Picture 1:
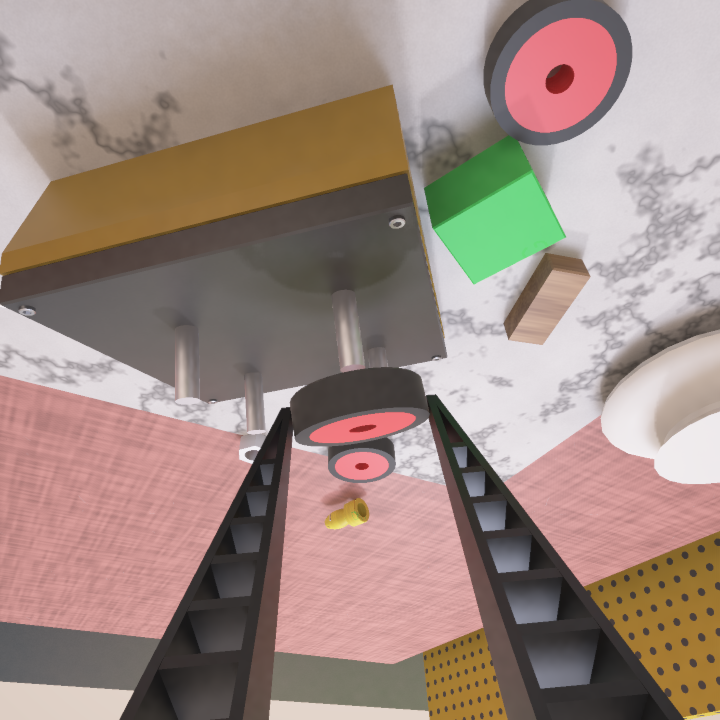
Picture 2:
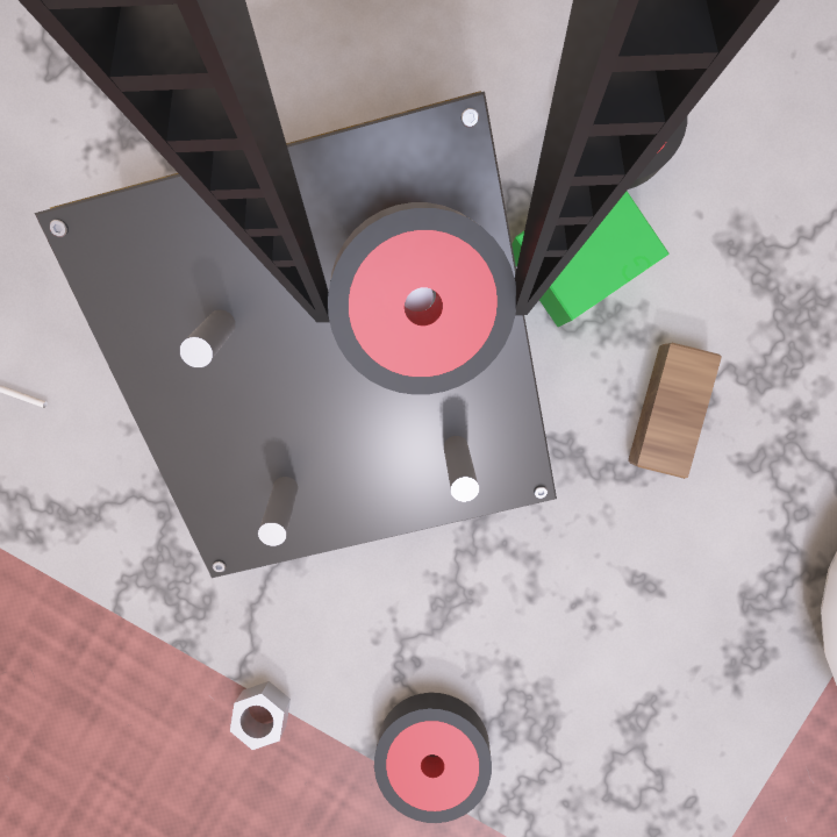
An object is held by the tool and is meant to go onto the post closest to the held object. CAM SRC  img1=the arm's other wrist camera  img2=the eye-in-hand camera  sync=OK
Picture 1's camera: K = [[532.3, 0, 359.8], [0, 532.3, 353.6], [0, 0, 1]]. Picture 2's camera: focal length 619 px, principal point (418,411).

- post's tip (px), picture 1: (352,368)
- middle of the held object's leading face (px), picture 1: (355,390)
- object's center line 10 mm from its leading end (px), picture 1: (361,420)
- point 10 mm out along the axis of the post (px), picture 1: (356,397)
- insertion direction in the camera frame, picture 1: [-0.13, -0.93, 0.35]
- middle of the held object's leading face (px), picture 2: (418,294)
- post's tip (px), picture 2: (416,296)
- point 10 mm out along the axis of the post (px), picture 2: (418,306)
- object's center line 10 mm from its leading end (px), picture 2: (422,304)
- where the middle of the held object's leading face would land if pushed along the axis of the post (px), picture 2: (416,286)
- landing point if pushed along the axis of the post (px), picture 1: (352,366)
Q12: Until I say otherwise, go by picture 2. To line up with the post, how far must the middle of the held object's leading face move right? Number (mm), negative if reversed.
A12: 0.0
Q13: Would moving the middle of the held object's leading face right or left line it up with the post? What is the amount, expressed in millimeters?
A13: 0.0 mm
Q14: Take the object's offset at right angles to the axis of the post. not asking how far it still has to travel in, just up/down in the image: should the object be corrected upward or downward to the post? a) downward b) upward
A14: a
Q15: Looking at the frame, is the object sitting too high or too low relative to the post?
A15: Too high
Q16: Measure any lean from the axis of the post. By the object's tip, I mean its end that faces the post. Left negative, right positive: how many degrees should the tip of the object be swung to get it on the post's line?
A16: 3.1°
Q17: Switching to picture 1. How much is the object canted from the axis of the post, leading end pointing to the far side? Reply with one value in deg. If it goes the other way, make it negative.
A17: 0.2
